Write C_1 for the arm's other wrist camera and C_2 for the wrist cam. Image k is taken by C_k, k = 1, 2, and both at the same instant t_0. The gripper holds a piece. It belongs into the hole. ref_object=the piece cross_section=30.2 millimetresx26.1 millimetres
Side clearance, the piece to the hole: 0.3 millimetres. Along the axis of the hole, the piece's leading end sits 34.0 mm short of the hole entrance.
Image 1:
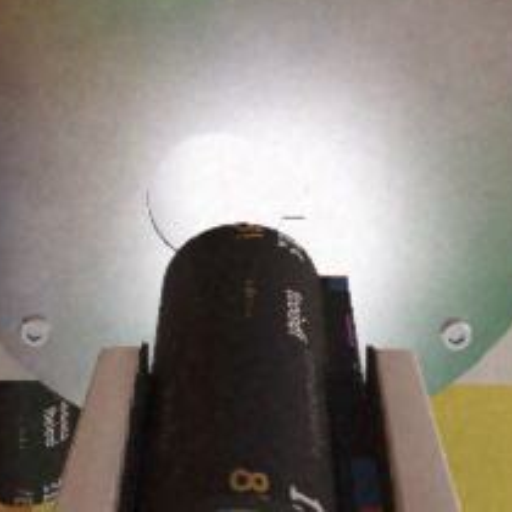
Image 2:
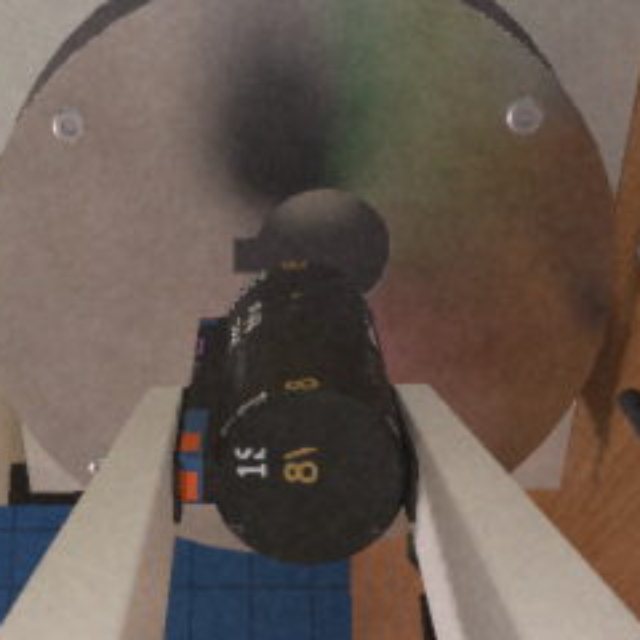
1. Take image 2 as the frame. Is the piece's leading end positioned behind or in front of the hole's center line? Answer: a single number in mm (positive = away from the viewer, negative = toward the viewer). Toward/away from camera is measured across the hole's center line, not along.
-2.1
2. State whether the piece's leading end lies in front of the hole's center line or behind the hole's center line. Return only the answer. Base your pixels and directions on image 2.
In front
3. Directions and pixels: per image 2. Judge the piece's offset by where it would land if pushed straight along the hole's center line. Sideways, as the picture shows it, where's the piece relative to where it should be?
Too far left
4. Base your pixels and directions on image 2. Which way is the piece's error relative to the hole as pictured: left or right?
Left
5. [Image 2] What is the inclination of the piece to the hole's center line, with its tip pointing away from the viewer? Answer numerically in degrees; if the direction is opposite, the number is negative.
9
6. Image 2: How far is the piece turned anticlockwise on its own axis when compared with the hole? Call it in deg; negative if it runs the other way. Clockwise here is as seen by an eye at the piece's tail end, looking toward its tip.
0
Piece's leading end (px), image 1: (241, 289)
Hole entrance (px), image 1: (216, 200)
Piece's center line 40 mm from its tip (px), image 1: (239, 477)
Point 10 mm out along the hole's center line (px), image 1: (214, 220)
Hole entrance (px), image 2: (322, 254)
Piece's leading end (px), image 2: (299, 332)
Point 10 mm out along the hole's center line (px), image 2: (324, 277)
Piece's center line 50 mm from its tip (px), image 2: (307, 459)
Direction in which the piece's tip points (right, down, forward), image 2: [0.05, -0.49, 0.87]
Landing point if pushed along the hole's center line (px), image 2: (294, 247)
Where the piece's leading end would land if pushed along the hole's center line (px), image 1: (244, 207)
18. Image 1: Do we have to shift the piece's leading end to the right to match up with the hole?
No
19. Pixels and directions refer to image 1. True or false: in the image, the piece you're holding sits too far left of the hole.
False
